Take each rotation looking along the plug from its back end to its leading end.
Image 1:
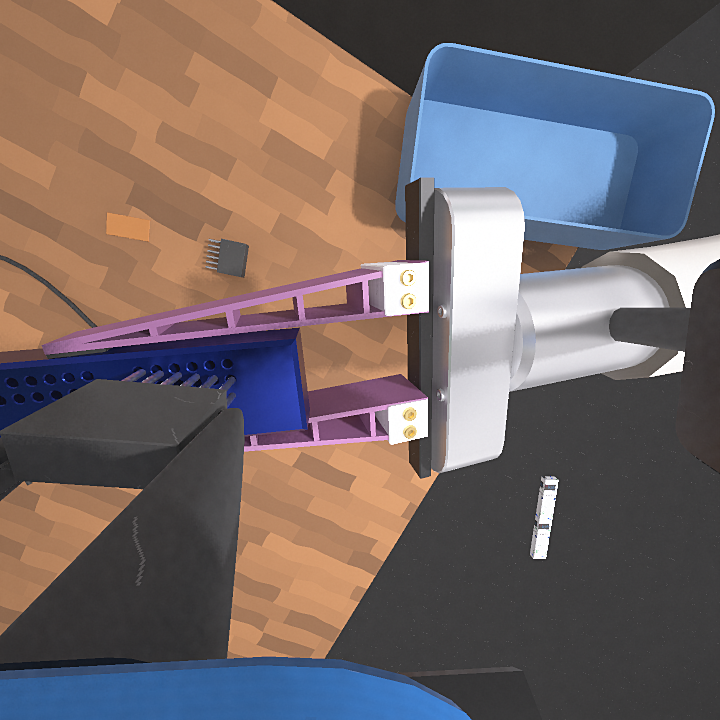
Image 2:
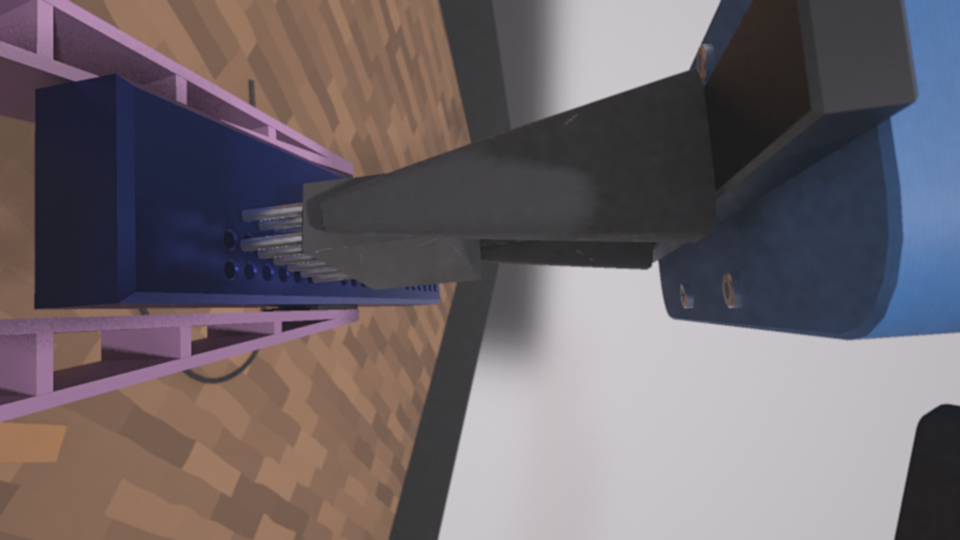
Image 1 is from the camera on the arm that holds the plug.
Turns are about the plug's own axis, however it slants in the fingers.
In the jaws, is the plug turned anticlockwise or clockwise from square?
Clockwise
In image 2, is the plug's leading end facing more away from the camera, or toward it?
Away
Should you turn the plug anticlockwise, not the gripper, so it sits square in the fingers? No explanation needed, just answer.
Yes
